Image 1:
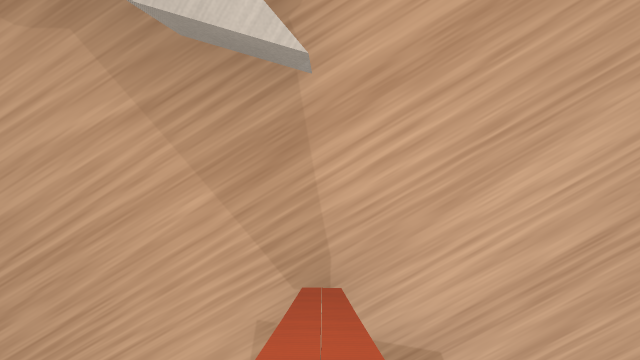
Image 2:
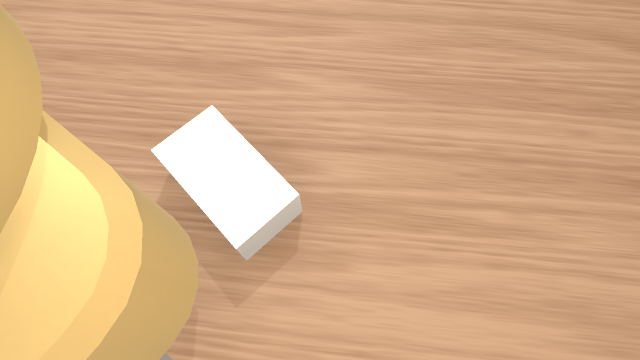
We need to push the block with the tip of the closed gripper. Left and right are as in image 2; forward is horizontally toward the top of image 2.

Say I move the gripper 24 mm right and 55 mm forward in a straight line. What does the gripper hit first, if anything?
The block
